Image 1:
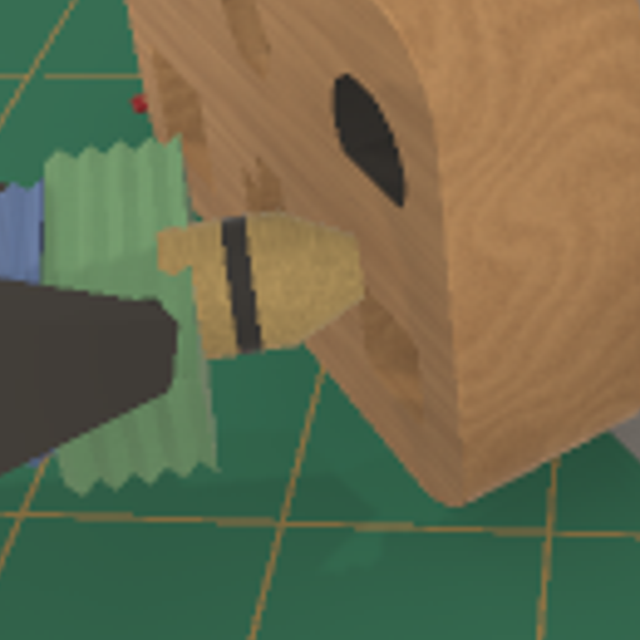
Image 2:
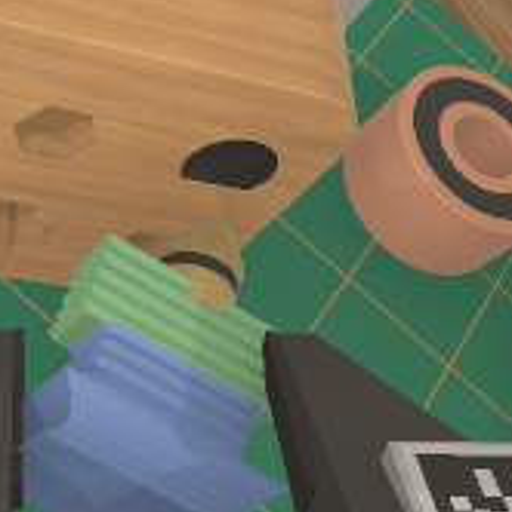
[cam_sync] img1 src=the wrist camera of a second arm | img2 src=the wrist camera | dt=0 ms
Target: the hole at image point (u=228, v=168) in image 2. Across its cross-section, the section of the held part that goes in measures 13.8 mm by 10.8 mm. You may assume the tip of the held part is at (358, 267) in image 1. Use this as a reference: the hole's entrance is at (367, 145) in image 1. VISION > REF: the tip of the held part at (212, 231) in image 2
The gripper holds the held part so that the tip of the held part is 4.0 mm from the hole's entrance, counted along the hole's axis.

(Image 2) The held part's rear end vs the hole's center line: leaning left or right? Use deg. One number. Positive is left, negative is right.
17

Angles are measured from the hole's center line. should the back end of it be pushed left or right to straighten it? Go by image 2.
right

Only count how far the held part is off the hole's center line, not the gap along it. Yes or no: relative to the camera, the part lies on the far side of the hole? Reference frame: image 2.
Yes

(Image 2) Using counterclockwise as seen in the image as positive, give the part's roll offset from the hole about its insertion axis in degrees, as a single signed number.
-5

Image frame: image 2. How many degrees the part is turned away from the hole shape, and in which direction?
5° clockwise

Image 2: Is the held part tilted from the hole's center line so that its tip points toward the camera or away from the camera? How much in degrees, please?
away, 12 degrees

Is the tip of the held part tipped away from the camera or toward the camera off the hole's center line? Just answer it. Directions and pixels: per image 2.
away

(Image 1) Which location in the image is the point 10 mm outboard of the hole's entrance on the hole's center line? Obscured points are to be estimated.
(277, 180)

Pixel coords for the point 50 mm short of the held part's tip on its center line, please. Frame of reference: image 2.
(123, 496)

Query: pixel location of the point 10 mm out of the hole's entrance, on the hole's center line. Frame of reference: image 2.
(233, 224)

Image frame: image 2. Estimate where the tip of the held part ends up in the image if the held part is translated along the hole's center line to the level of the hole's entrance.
(210, 210)

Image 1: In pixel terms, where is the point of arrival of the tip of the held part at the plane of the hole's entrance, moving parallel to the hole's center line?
(393, 252)
